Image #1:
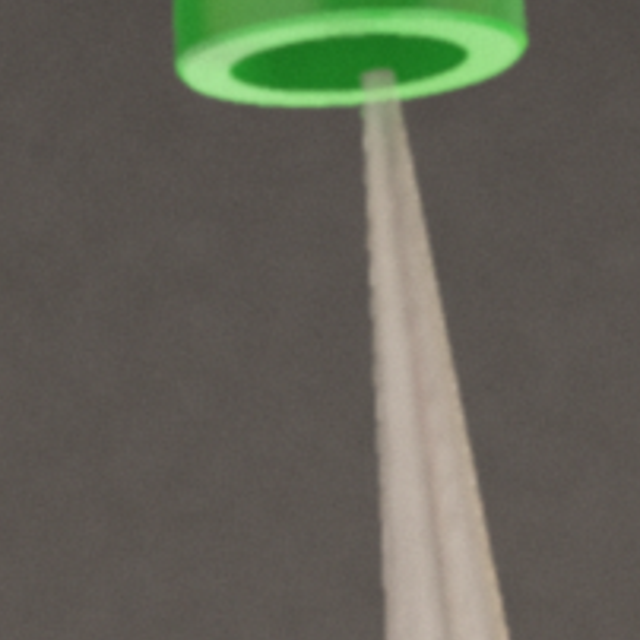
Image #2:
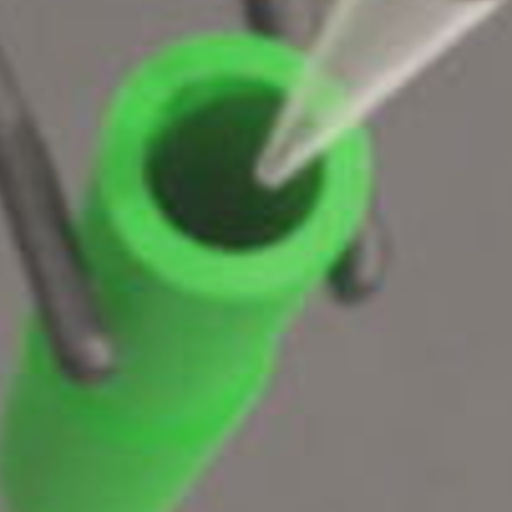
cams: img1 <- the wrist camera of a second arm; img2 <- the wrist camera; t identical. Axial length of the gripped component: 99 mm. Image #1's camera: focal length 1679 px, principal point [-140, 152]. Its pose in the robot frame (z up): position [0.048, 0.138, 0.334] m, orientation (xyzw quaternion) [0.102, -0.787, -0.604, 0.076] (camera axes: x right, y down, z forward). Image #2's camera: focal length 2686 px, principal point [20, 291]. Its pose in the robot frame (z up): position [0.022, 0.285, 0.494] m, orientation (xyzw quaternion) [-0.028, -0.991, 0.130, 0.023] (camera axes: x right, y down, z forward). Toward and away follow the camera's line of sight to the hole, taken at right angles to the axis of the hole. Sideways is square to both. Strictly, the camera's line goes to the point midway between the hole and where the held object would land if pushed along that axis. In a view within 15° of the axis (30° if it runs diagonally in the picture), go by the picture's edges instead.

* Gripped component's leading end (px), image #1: [377, 74]
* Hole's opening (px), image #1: [346, 65]
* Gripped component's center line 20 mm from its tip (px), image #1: [417, 400]
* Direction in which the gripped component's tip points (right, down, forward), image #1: [-0.06, -0.98, 0.20]
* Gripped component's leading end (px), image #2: [269, 172]
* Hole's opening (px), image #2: [234, 163]
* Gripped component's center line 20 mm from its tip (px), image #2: [330, 94]
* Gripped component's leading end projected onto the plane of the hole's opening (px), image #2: [269, 172]
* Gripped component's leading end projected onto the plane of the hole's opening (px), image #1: [376, 71]

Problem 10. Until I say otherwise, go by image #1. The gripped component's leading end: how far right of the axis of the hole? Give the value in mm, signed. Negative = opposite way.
1.7

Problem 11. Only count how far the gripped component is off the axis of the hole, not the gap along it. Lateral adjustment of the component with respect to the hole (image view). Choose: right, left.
Left

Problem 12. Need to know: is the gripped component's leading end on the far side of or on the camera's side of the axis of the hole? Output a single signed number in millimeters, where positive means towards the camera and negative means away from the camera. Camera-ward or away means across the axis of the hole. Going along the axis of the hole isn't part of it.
-2.1

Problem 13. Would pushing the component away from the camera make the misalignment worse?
Yes

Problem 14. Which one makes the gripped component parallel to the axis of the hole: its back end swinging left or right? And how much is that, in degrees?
2.9 degrees left

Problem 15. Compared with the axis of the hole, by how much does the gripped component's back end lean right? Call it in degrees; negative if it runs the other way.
2.9

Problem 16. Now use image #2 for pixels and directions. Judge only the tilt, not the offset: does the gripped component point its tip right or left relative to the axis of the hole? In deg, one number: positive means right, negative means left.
-3.1
